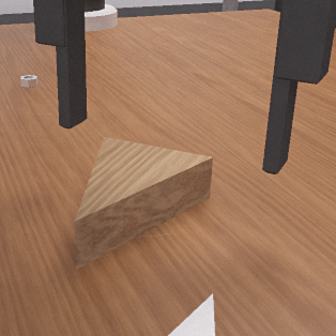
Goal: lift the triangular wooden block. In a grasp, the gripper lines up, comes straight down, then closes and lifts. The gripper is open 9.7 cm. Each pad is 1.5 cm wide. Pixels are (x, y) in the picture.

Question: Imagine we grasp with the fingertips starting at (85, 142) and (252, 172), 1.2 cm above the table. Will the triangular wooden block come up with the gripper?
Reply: No.
